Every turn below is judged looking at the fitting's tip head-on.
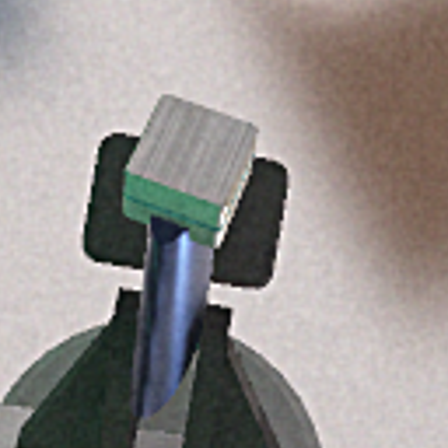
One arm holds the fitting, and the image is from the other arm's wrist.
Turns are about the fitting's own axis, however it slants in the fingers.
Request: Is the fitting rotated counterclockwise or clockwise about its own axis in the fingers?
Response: Clockwise
